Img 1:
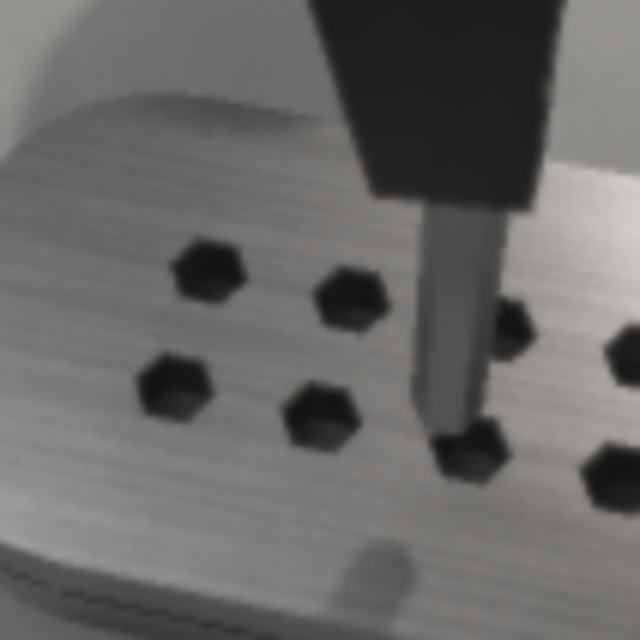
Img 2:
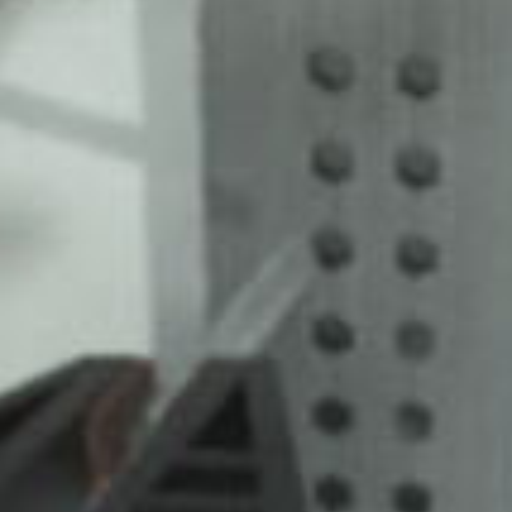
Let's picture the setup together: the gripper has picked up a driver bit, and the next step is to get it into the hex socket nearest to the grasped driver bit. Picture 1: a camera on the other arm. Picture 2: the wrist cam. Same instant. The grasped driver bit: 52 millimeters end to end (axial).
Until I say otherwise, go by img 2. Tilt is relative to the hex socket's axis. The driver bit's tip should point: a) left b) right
a

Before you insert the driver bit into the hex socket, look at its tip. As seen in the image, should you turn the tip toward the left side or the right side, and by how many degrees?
The left side, 3 degrees

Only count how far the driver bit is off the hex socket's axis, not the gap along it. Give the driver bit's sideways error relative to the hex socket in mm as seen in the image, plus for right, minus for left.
-1.8 mm

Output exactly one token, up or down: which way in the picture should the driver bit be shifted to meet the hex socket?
down

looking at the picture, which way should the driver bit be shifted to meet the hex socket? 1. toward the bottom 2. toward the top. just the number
1

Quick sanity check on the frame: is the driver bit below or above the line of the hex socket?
Above
